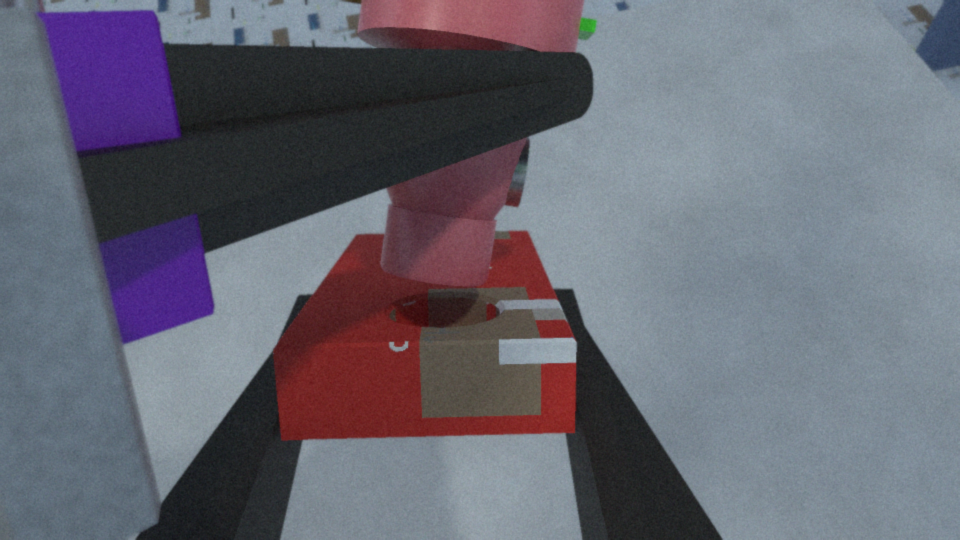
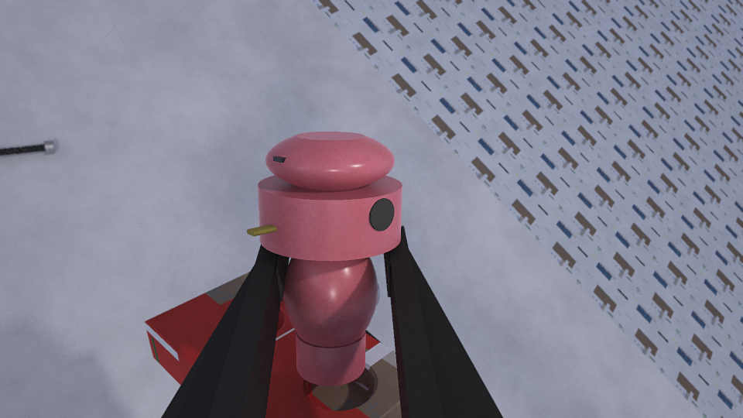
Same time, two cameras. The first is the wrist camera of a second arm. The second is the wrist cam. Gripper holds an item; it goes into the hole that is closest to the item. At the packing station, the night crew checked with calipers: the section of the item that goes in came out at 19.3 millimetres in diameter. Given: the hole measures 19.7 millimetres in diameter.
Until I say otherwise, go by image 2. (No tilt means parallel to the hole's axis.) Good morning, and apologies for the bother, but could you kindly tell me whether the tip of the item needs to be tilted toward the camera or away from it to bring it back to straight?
Away
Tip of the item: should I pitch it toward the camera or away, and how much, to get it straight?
Away, 11°
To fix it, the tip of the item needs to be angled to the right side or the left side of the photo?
It needs to be angled to the right side.
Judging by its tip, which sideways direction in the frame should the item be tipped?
Right
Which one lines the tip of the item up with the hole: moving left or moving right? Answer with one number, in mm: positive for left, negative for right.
-2.4
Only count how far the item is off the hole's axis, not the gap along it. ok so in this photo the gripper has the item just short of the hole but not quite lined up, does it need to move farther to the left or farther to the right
farther to the right
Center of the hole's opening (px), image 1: (444, 308)
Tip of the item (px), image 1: (433, 275)
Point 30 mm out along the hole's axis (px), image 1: (439, 137)
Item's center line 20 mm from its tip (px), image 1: (450, 163)
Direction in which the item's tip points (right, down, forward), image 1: [-0.15, 0.98, 0.13]
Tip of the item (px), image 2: (331, 367)
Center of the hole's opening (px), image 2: (340, 382)
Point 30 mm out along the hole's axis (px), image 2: (335, 295)
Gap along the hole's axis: 5.7 mm
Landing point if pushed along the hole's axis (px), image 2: (332, 383)
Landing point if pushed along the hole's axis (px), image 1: (434, 305)
